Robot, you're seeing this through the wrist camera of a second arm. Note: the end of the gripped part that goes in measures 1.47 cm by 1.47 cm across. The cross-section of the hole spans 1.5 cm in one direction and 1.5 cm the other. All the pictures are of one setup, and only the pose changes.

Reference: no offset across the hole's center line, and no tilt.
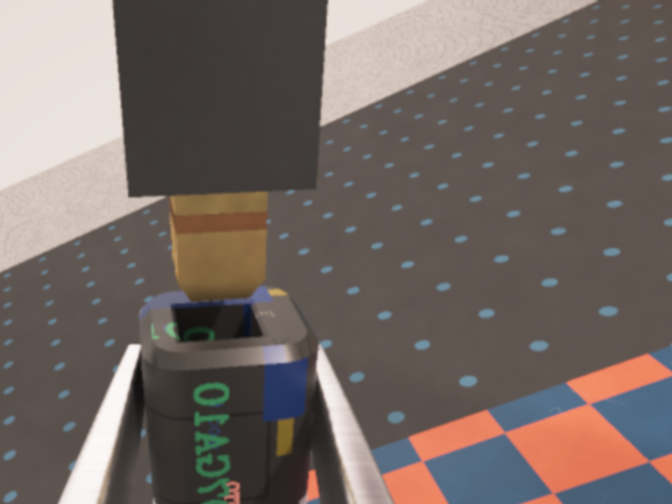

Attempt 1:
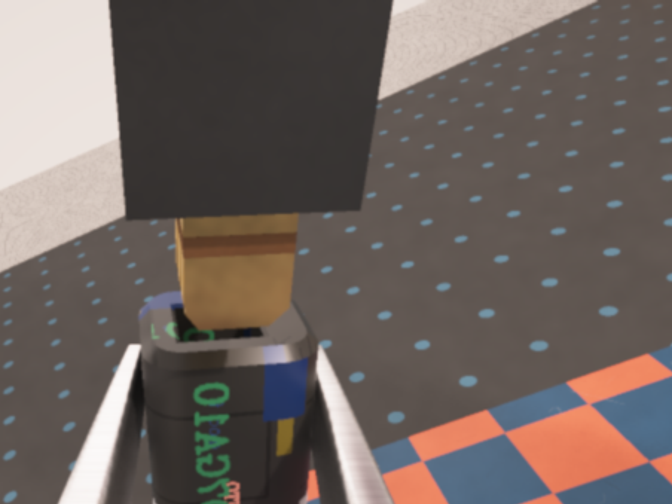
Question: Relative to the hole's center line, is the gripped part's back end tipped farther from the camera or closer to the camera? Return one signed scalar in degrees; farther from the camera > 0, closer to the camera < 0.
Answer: -7
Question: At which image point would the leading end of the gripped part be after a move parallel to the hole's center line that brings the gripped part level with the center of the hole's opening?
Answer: (229, 368)

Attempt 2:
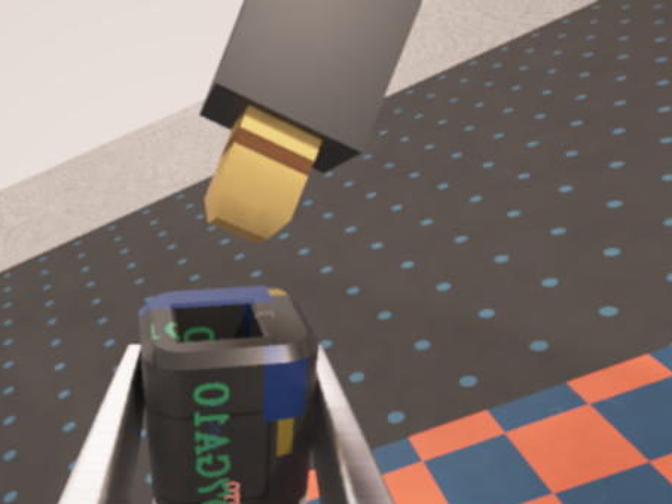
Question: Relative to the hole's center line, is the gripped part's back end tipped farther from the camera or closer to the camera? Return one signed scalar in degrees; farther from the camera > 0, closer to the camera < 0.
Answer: 27
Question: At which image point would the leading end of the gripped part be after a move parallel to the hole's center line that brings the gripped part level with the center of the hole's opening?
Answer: (236, 293)

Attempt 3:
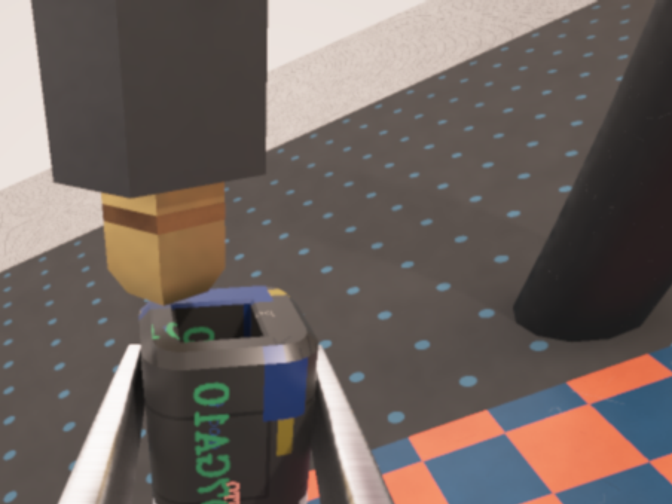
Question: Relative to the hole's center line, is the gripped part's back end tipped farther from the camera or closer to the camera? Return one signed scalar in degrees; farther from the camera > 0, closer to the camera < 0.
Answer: 5
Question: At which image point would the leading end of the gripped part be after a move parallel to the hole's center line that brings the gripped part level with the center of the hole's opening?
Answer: (169, 321)

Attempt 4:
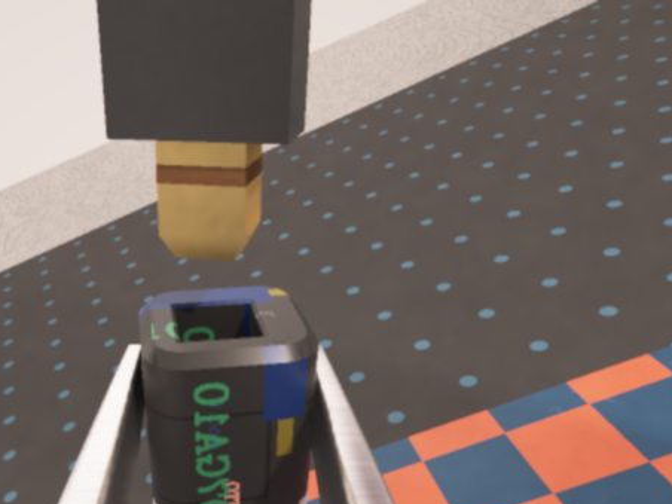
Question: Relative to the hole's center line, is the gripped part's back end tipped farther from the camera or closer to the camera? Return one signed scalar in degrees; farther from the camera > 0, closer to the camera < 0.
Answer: 4
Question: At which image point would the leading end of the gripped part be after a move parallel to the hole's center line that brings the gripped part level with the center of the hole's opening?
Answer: (213, 312)

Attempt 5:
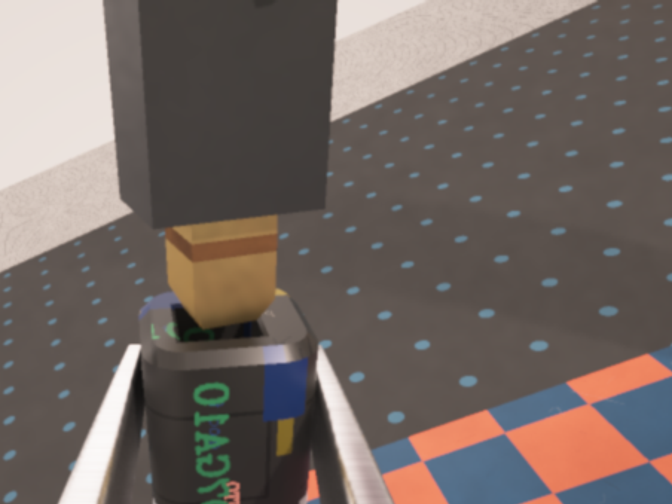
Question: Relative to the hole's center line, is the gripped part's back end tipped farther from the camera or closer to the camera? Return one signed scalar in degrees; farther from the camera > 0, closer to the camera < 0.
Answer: 2
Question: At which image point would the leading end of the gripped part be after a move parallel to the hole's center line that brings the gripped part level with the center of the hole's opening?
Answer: (220, 323)

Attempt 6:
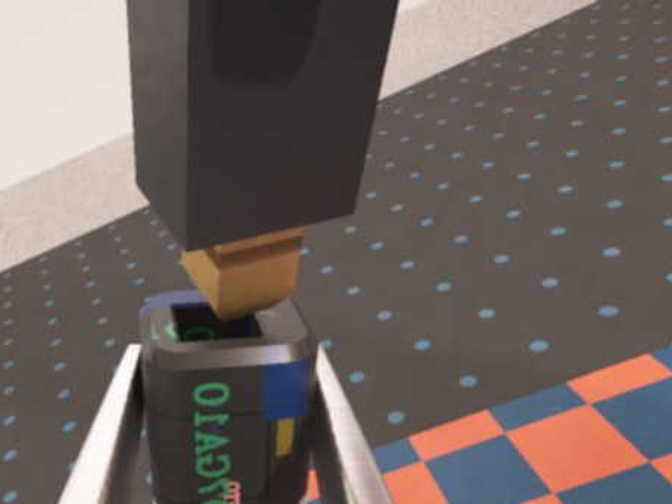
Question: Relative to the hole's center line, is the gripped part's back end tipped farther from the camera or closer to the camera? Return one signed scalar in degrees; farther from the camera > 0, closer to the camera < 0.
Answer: -14
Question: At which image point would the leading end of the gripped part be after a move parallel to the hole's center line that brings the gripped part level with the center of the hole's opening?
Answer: (235, 319)

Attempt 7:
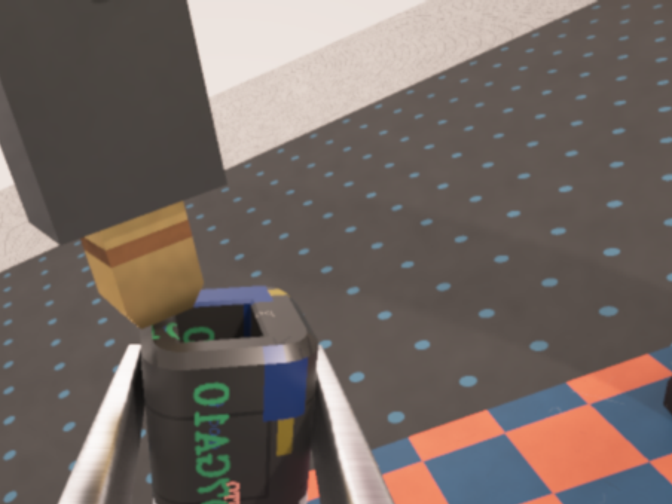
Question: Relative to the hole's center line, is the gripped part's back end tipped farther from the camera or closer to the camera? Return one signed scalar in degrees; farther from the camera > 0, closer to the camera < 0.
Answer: 1
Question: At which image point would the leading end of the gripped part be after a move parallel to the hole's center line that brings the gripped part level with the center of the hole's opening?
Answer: (157, 322)
